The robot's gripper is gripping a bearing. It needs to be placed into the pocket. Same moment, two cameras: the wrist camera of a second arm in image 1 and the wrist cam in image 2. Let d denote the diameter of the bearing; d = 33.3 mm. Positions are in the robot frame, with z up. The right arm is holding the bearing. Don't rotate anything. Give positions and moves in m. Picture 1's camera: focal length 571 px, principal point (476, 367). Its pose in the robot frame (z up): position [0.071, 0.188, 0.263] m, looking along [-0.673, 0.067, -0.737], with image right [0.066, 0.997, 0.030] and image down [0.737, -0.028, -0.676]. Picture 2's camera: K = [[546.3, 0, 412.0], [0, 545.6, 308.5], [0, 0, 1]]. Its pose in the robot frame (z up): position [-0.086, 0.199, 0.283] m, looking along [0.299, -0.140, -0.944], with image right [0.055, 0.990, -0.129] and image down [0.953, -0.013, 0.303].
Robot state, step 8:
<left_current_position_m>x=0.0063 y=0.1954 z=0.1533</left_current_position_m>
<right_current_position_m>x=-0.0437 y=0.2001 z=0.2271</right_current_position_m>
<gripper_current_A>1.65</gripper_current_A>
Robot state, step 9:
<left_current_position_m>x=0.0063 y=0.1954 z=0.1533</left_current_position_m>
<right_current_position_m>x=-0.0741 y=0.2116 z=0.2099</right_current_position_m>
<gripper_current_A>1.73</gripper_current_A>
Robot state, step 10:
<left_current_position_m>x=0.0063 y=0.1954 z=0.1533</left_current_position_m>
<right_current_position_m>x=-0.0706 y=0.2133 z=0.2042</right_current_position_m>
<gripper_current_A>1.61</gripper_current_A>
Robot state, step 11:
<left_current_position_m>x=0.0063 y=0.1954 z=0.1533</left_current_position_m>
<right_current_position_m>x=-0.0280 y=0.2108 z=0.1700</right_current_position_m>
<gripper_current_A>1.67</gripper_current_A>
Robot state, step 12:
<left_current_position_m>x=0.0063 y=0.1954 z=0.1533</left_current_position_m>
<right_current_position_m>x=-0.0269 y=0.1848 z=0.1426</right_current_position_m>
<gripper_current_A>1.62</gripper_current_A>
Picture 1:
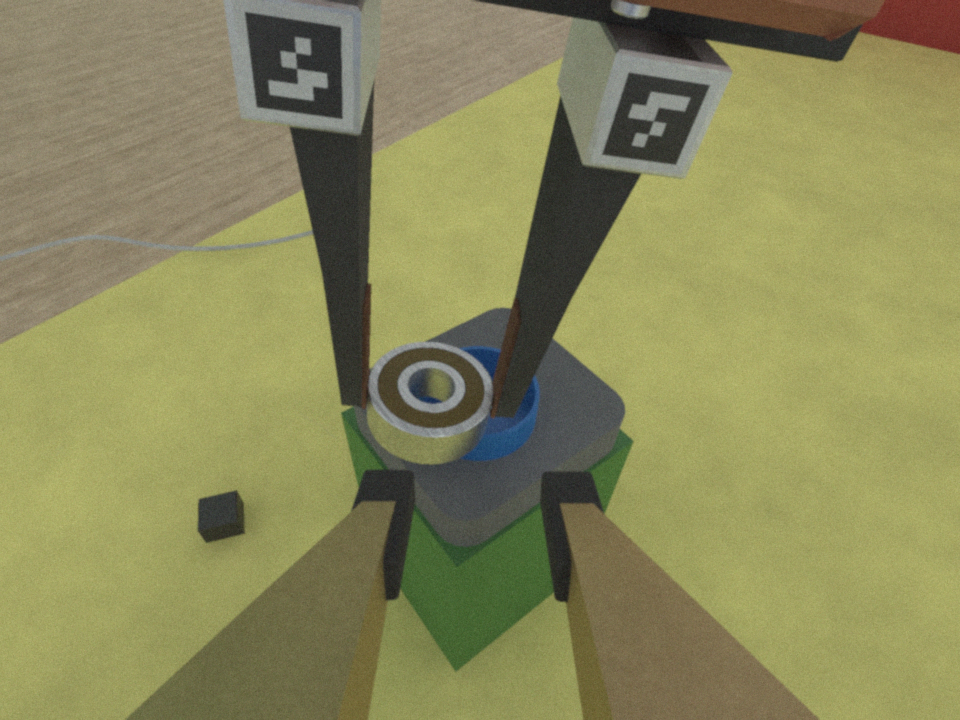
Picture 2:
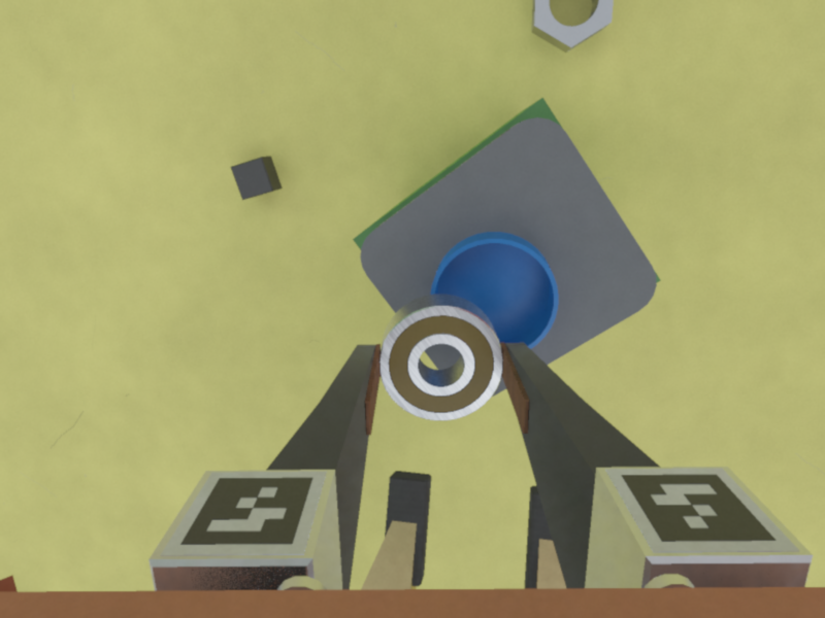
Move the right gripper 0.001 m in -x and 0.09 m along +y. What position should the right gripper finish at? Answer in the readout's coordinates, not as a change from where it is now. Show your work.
Now at x=-0.0269 y=0.1848 z=0.1426
Move by x=-0.0010 y=0.0900 z=0.0000
x: -0.0269 - 0.0010 = -0.0279
y: 0.1848 + 0.0900 = 0.2748
z: 0.1426 + 0.0000 = 0.1426
=> x=-0.0279 y=0.2748 z=0.1426

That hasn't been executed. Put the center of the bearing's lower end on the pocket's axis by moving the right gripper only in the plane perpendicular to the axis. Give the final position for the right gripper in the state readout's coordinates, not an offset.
x=-0.0396 y=0.2003 z=0.1426
